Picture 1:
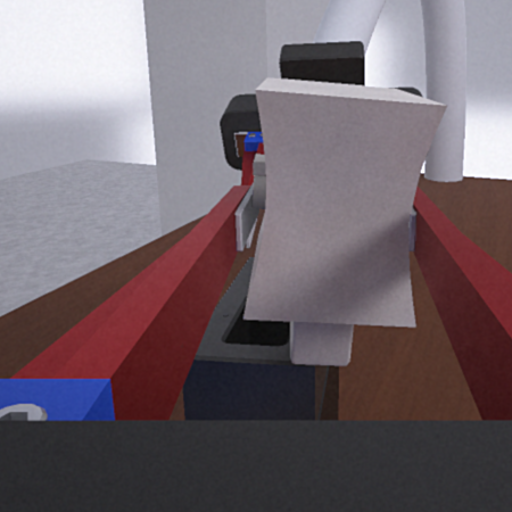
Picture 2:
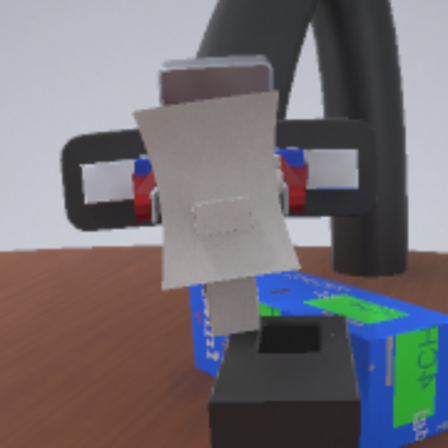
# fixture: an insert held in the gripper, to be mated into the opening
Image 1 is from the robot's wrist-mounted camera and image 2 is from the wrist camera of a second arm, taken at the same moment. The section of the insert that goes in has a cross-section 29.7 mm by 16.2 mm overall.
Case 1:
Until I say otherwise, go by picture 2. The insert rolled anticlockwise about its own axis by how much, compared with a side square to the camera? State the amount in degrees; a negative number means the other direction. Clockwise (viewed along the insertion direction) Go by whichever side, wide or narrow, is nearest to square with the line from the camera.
+2
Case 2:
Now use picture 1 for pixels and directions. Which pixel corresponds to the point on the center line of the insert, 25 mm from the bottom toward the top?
(324, 259)
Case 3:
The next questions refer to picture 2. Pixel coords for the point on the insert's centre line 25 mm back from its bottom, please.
(223, 249)
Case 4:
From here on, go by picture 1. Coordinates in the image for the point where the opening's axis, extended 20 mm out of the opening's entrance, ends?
(263, 260)
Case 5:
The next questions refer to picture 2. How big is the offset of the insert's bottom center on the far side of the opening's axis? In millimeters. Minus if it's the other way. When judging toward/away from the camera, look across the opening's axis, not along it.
+15
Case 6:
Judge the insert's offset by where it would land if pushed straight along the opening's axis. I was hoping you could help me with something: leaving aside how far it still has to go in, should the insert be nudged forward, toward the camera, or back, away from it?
forward
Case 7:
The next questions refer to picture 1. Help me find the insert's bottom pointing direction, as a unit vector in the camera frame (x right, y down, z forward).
[-0.09, 0.97, 0.25]
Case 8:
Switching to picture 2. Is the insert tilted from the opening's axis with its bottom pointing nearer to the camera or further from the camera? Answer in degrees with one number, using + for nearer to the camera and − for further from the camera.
0
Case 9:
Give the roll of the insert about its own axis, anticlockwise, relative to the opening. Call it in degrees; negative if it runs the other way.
+10
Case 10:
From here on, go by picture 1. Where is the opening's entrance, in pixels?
(265, 317)
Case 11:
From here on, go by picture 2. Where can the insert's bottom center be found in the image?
(233, 321)
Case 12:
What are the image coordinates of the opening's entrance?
(289, 335)
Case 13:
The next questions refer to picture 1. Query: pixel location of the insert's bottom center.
(317, 337)
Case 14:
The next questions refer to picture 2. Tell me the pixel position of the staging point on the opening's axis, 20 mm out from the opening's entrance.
(288, 274)
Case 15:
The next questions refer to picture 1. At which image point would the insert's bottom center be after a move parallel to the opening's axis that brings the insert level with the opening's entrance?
(317, 341)
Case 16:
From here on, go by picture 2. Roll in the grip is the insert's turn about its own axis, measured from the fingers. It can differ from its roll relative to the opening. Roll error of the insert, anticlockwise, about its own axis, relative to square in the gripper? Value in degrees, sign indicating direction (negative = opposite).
+4
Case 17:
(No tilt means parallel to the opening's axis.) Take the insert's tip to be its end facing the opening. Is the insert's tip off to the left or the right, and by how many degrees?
The right, 5°
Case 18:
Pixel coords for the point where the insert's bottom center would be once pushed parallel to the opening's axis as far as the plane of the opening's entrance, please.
(234, 325)
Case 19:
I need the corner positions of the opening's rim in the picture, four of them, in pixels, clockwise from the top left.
(263, 322), (319, 321), (320, 351), (257, 352)
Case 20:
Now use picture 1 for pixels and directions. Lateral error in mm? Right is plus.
16 mm
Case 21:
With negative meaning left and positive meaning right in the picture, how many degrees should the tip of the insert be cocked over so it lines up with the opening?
5°
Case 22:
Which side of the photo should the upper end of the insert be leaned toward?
The left.
